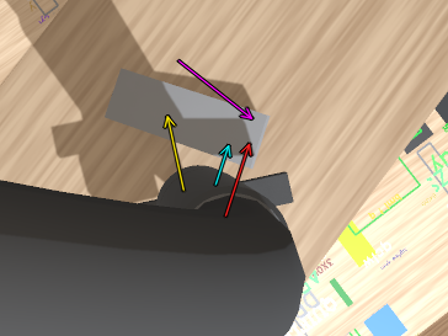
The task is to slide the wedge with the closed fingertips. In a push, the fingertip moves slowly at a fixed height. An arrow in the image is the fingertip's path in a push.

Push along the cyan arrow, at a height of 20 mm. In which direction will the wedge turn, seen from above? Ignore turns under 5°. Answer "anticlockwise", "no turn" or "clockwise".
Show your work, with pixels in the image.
The push goes from (215, 184) to (228, 145).
In the image, it goes mostly up.
The center of mass is at (203, 123).
The push's line passes right of the center of mass.
Pushing up, right of the center of mass, turns it counterclockwise.
Answer: anticlockwise
